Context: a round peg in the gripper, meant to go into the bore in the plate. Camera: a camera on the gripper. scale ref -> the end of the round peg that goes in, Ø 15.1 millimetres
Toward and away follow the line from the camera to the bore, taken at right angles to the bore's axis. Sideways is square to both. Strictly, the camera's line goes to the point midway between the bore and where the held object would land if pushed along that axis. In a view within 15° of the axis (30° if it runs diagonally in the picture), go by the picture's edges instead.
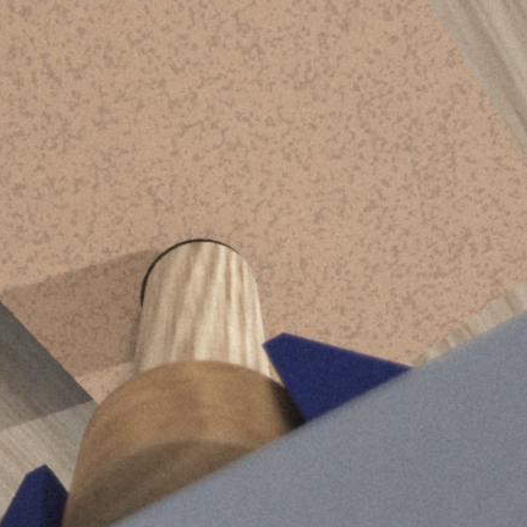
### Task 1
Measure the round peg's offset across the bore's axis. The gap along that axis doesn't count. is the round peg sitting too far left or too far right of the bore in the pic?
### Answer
too far right
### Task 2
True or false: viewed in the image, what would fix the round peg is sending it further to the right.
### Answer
False
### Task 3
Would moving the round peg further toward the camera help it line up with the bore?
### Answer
No
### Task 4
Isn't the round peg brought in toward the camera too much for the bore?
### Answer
Yes
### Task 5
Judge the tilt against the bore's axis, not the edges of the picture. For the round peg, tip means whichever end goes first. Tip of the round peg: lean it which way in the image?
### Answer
Left
